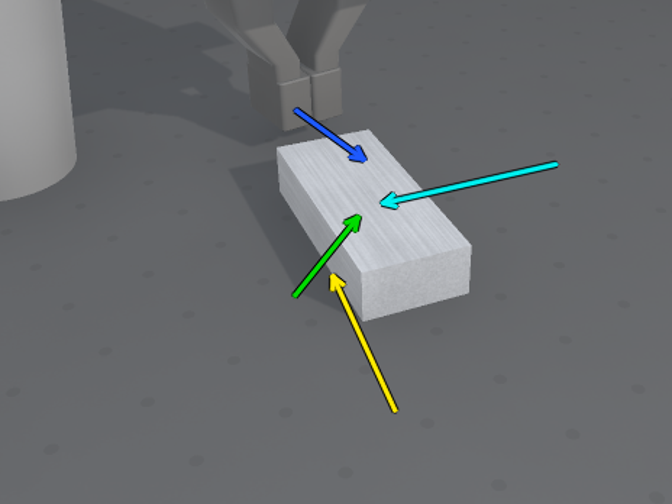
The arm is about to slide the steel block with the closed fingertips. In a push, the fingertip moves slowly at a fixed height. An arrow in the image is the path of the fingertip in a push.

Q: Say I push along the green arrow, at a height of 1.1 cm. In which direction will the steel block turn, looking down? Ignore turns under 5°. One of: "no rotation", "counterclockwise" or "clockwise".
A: counterclockwise
